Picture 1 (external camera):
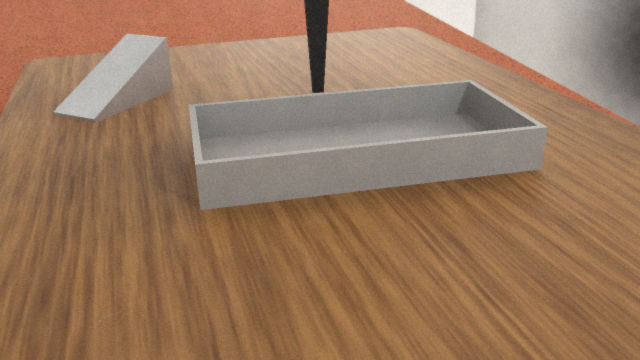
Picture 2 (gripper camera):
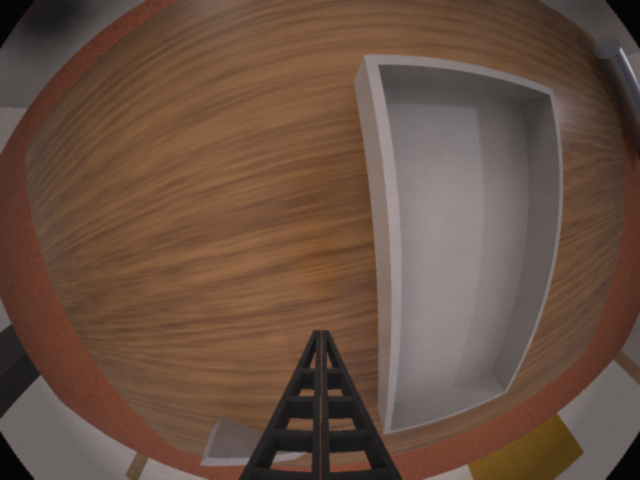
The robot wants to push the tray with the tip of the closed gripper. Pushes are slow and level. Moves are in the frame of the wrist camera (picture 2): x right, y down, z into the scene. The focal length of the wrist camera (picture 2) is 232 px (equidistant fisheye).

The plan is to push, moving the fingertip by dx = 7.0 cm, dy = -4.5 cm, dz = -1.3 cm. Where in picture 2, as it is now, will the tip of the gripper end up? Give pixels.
(485, 234)

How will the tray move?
It slides, and turns clockwise by about 25° (seen from above).

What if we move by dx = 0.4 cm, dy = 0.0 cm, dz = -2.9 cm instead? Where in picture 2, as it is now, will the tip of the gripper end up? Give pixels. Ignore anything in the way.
(334, 372)

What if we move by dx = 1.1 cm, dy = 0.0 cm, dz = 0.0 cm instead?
(346, 336)
